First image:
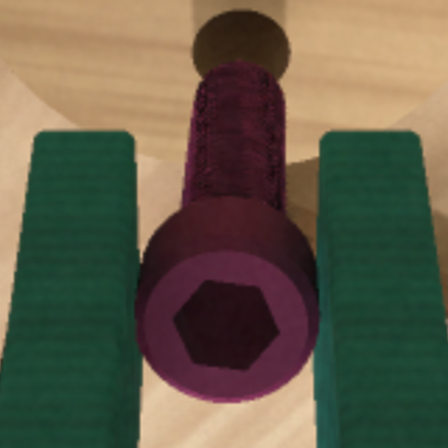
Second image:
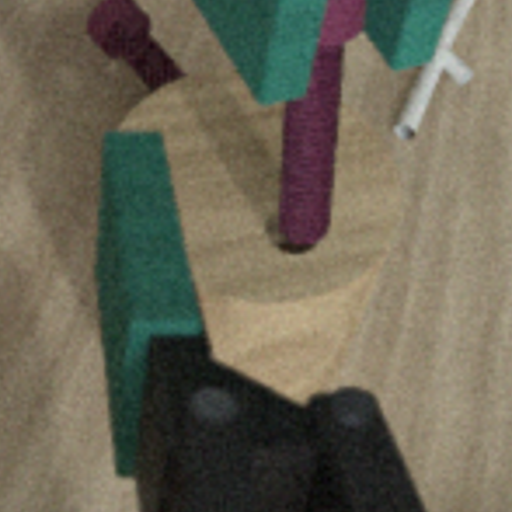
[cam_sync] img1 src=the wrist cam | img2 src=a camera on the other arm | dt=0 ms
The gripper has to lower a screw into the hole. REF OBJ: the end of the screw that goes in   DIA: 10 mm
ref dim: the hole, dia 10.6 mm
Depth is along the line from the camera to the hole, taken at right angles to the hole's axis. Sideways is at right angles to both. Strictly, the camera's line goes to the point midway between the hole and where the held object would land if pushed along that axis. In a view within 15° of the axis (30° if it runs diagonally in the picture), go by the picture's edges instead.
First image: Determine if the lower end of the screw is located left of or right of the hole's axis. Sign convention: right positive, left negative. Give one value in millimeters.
-0.2
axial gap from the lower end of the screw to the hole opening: 5.3 mm
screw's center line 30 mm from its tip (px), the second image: (312, 96)
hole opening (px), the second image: (292, 231)
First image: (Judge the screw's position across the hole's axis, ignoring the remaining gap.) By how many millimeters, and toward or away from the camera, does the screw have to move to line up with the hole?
3.0 mm toward the camera.
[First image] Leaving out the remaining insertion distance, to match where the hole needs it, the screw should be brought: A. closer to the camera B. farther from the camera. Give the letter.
A
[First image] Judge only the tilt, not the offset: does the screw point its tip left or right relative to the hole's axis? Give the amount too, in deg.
right, 1 degree
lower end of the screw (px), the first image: (239, 103)
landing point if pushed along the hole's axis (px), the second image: (298, 244)
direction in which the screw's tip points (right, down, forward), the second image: [0.10, 0.74, 0.67]
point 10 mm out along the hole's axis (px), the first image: (241, 101)
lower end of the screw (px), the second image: (303, 227)
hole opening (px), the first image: (241, 53)
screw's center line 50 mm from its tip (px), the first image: (227, 302)
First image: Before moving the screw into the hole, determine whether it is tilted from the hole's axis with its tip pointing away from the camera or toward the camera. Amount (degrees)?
away, 12 degrees
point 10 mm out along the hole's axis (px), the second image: (301, 198)
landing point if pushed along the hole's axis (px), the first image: (239, 77)
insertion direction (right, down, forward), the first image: [-0.02, -0.59, 0.80]
